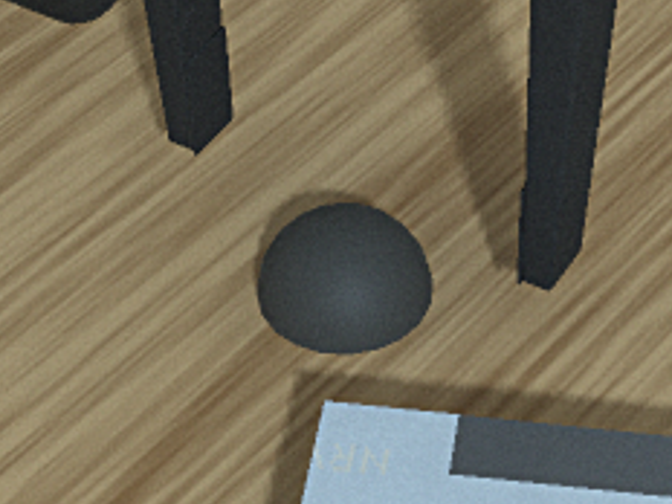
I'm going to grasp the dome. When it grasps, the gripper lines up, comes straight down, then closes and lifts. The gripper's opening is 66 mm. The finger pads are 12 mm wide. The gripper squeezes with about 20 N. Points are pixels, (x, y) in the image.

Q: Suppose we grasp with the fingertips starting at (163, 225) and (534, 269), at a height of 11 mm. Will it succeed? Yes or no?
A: No
